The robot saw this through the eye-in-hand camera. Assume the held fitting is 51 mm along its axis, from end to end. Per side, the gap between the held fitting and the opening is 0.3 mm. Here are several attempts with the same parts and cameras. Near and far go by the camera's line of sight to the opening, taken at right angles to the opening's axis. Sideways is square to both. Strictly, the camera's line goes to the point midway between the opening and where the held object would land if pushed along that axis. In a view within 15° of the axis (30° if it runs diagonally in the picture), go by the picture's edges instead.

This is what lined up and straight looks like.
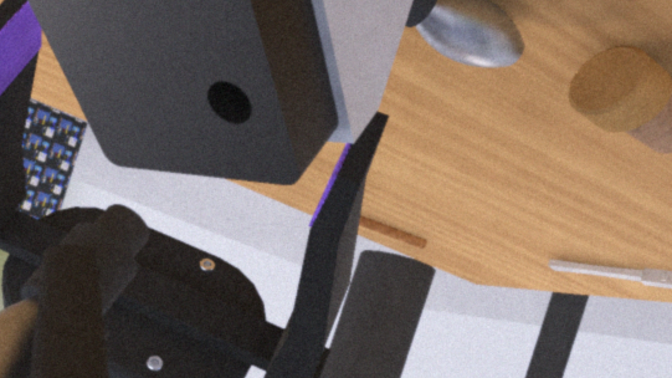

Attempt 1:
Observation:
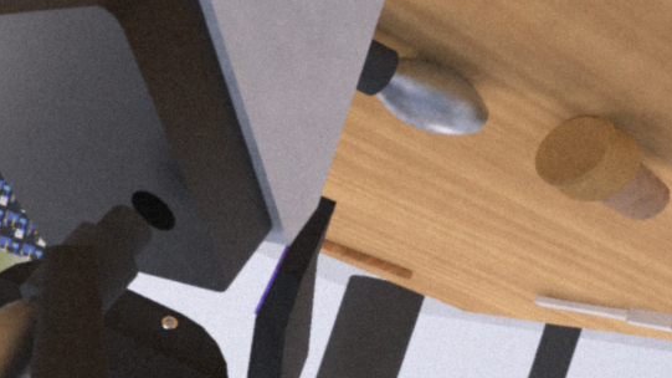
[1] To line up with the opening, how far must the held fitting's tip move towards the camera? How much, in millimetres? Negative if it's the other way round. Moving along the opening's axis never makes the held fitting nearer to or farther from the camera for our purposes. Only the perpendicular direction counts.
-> -4
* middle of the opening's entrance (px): [152, 211]
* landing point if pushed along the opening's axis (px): [155, 197]

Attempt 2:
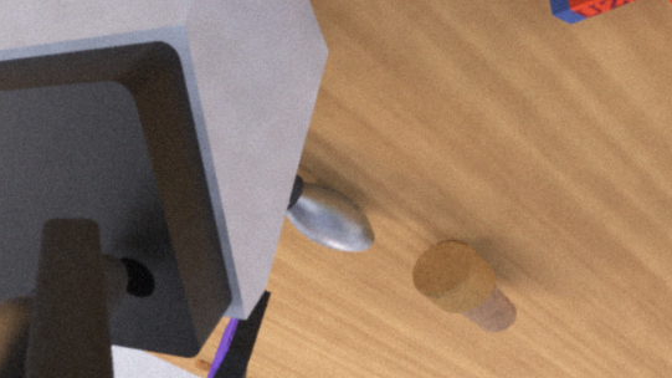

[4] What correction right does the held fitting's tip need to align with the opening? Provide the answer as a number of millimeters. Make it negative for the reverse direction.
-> 4
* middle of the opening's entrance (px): [133, 277]
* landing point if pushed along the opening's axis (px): [116, 263]

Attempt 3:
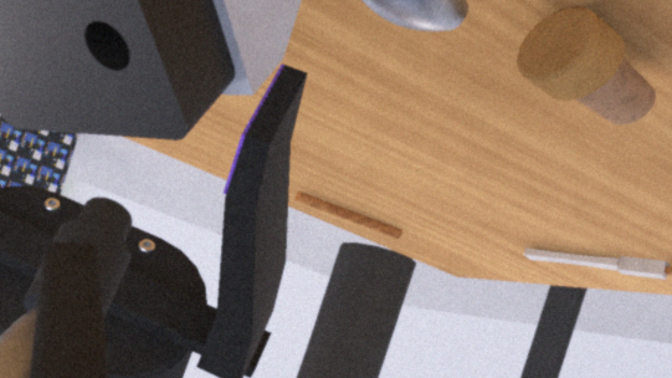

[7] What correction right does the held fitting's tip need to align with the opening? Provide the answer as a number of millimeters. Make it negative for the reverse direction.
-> -17

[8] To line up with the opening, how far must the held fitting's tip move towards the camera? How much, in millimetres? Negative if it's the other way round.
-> 6
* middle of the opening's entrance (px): [107, 46]
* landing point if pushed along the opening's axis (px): [170, 141]

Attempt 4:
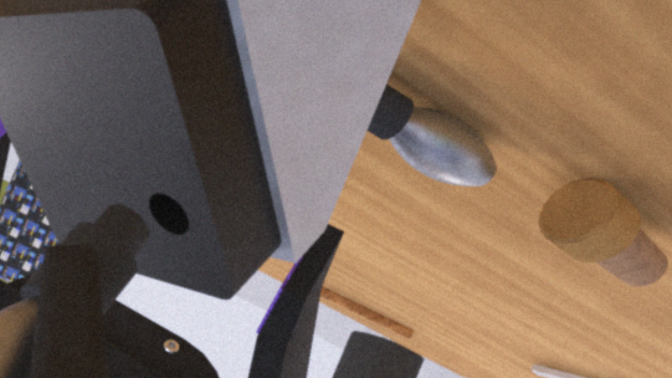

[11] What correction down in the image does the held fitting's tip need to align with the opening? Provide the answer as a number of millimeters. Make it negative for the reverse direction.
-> 3

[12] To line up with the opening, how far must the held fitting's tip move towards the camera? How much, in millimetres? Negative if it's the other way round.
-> -6
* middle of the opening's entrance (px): [168, 214]
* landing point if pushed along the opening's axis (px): [171, 183]
